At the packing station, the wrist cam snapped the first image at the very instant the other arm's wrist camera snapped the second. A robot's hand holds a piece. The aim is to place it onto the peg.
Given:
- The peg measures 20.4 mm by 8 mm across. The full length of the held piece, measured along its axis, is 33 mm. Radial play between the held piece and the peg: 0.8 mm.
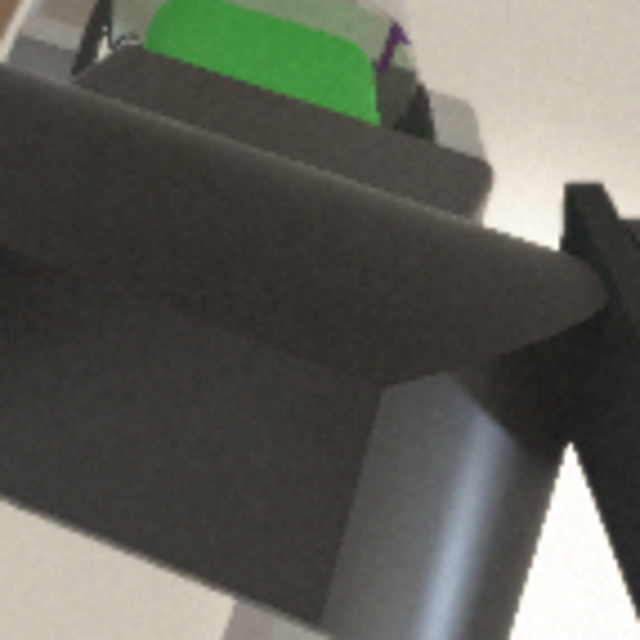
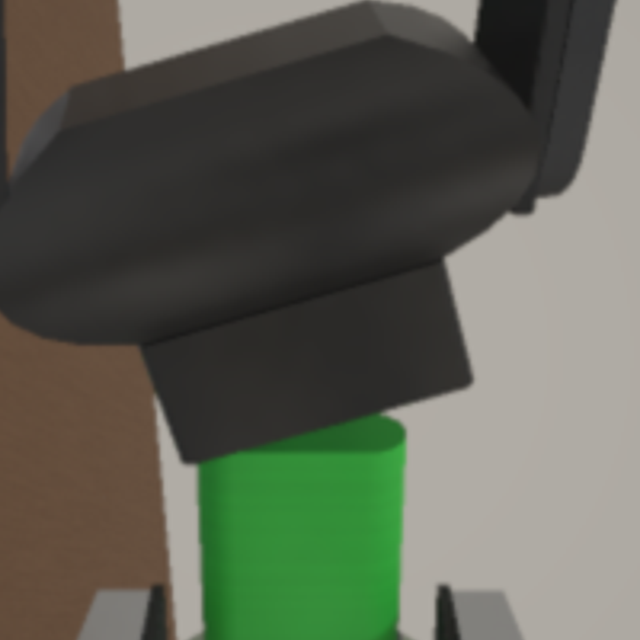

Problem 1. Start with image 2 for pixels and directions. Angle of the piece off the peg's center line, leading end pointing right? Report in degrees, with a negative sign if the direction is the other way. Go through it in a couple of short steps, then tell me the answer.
Leading end at [320, 389]
30 mm back along its center line: [230, 94]
If it were straight, that would be at [323, 80]
The difference has a component of 92.5 px left
At about 11.65 px/mm, that's 92.5 / 11.65 = 7.9 mm
Its tail end leans asin(7.9 / 30) = 15° that way, so its leading end points right
Answer: 15
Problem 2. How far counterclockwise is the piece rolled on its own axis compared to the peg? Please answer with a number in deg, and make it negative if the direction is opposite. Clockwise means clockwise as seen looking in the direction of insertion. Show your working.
Across its leading end, its midline runs from [181, 428] to [461, 350]
Matched to the peg, that would run from [181, 423] to [463, 355]
So it's rolled about 5° counterclockwise
Answer: 5
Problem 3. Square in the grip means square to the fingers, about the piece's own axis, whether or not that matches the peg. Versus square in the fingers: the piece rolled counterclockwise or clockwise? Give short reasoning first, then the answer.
Across its leading end, its midline runs from [181, 428] to [461, 350]
Square in the fingers, that would run from [184, 443] to [452, 337]
So it's rolled about 13° clockwise
Answer: Clockwise
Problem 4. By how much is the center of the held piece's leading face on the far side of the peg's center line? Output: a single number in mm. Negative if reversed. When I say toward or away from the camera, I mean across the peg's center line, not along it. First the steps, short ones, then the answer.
Image 2: leading end at [320, 389], peg at [300, 432]
Image 1: leading end at [278, 200], peg at [247, 189]
Let g be the gap along the axis, d the offset away from image 2's camera, and s the offset to the right in image 2
s ≈ 1.9 mm
In image 2 it looks 4.1 mm out along the axis: 0.87 g + 0.5 d = 4.1
In image 1 it looks 0.5 mm out along the axis: 0.41 g - 0.89 d + 0.19 s = 0.5
Solving: g = 3.8 mm, d = 1.6 mm
Answer: 1.6
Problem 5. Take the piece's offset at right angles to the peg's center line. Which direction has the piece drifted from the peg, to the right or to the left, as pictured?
It has drifted to the right.
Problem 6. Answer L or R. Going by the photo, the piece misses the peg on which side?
R
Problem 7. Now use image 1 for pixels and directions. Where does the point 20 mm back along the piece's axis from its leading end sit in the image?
[183, 313]
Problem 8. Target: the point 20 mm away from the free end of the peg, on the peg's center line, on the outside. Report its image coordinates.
[234, 323]
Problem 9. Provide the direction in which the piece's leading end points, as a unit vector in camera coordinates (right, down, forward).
[0.33, -0.17, 0.93]
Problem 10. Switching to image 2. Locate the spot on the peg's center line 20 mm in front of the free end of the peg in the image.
[300, 237]
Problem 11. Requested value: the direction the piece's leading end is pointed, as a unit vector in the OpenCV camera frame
[0.26, 0.86, 0.44]
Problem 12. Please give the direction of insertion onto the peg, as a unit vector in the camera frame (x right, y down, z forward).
[0.00, 0.90, 0.45]
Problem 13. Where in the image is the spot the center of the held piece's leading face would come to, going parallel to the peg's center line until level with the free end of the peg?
[320, 424]
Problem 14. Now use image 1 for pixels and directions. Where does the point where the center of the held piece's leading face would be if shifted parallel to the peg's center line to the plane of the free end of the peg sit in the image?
[279, 178]
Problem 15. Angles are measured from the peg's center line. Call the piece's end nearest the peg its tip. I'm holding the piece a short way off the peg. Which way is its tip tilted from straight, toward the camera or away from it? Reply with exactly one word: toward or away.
away
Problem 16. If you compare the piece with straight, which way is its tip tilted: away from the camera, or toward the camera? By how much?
Away from the camera, 3 degrees
